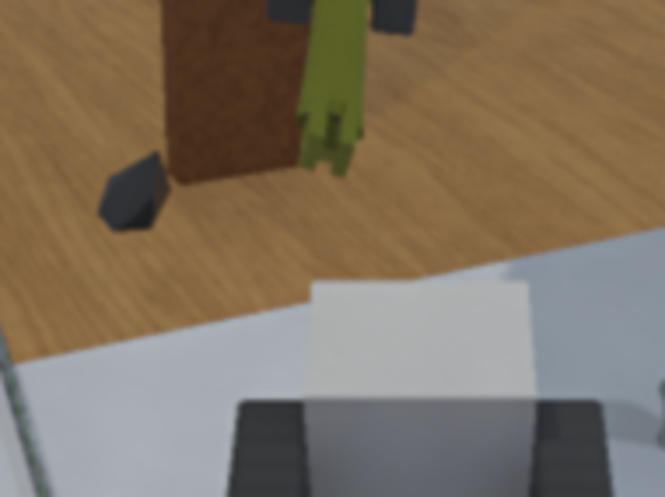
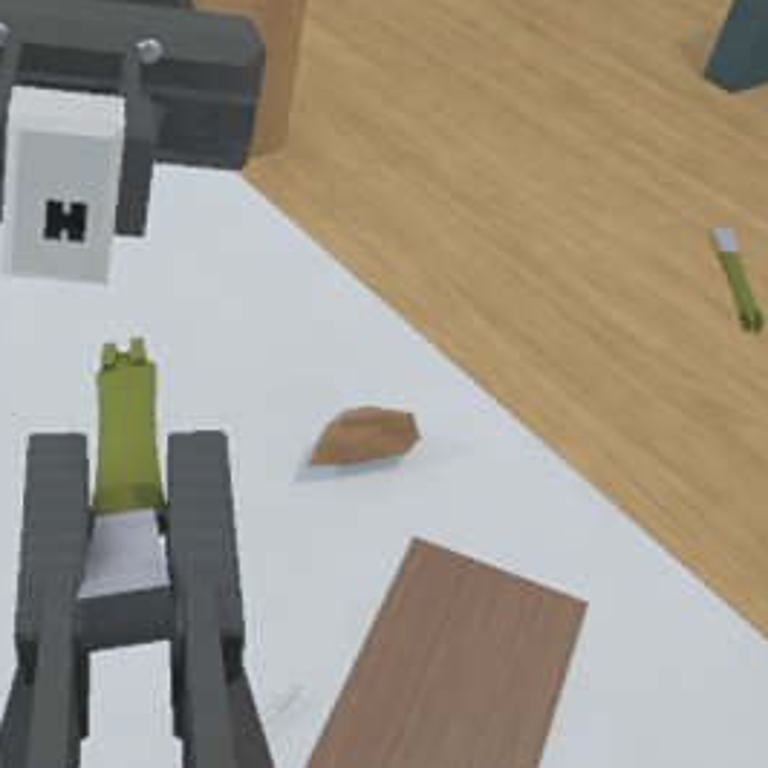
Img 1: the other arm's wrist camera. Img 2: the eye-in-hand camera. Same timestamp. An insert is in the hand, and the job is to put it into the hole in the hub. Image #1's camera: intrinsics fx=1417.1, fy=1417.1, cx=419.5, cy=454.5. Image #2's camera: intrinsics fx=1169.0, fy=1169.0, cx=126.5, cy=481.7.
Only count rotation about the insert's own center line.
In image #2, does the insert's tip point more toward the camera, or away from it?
away
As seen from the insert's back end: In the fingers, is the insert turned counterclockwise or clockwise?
counterclockwise
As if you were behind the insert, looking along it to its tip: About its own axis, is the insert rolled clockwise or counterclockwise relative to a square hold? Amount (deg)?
counterclockwise, 10°
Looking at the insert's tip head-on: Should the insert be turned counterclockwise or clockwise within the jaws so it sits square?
counterclockwise
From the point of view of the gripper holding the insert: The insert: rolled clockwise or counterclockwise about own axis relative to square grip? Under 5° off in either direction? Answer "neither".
counterclockwise
